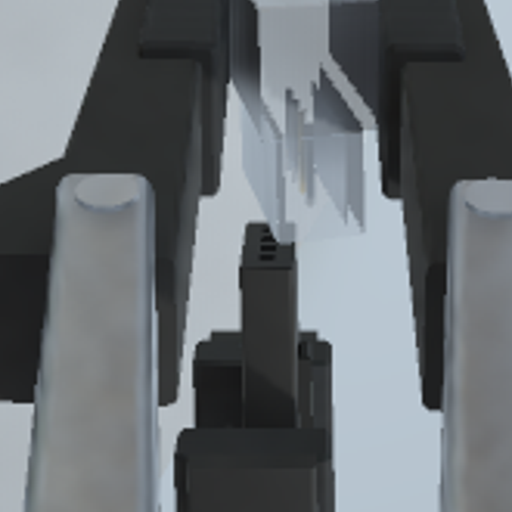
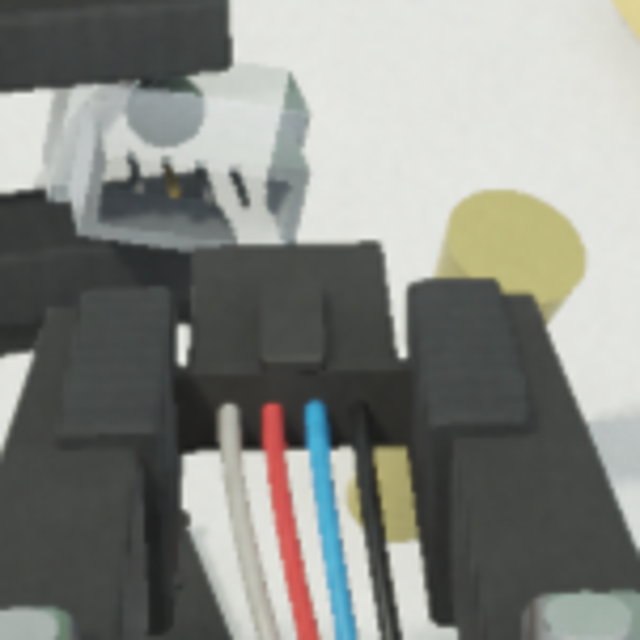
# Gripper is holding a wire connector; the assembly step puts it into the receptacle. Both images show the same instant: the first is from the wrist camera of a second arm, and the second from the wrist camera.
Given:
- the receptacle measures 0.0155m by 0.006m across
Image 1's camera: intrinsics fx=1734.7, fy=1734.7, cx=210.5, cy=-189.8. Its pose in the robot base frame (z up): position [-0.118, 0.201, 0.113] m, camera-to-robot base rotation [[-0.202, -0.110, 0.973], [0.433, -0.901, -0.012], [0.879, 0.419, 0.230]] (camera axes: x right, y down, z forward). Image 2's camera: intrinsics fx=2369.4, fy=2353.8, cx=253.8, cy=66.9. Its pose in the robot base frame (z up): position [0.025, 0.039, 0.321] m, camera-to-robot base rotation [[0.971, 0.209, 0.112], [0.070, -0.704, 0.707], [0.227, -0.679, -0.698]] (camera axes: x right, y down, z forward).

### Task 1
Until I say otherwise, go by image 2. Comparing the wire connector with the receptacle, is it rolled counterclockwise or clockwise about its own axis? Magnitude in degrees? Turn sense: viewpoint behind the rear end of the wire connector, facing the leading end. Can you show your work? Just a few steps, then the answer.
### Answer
Across its leading end, its midline runs from (195, 276) to (384, 270)
Matched to the receptacle, that would run from (197, 256) to (382, 291)
So it's rolled about 13° counterclockwise
Answer: counterclockwise, 13 deg
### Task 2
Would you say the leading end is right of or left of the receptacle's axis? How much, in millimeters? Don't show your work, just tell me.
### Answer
right, 5.3 mm
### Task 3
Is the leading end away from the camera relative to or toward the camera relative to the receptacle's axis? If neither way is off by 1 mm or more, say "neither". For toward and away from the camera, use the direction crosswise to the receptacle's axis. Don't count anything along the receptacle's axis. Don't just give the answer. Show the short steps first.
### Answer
Image 2: leading end at (289, 273), receptacle at (195, 203)
Image 1: leading end at (268, 243), receptacle at (300, 200)
Let g be the gap along the axis, d the offset away from image 2's camera, and s the offset to the right in image 2
s ≈ 5.3 mm
In image 2 it looks 7.6 mm out along the axis: 0.37 g + 0.93 d - 0.03 s = 7.6
In image 1 it looks 4.4 mm out along the axis: 0.91 g - 0.12 d - 0.4 s = 4.4
Solving: g = 7.9 mm, d = 5.2 mm
Answer: away
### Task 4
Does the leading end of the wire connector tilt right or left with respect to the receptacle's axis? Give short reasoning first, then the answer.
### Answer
Leading end at (289, 273)
20 mm back along its center line: (293, 381)
If it were straight, that would be at (331, 380)
The difference has a component of 36.4 px left
At about 14.0 px/mm, that's 36.4 / 14.0 = 2.6 mm
Its rear end leans asin(2.6 / 20) = 7° that way, so its leading end points right
Answer: right
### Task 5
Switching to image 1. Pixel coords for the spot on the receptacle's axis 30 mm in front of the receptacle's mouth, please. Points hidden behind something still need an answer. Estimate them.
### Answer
(307, 469)
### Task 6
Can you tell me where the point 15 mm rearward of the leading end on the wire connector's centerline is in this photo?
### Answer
(272, 382)
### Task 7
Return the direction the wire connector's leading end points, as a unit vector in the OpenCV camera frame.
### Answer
[-0.03, -1.00, -0.07]
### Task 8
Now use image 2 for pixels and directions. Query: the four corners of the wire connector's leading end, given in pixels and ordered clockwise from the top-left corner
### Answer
(193, 244), (383, 238), (384, 302), (196, 308)
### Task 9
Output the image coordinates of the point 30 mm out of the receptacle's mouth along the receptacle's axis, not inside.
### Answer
(242, 354)
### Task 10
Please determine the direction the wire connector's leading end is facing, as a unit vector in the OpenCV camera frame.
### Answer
[0.00, -0.30, 0.95]
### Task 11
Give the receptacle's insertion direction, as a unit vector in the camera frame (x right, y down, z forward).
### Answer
[-0.13, -0.30, 0.94]
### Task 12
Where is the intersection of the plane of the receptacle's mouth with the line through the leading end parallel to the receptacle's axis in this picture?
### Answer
(275, 237)
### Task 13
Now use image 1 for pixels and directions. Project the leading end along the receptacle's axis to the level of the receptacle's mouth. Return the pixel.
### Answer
(266, 173)
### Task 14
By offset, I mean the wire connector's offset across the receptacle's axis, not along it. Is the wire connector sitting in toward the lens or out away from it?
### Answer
out
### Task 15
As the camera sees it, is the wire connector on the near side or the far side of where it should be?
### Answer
the far side
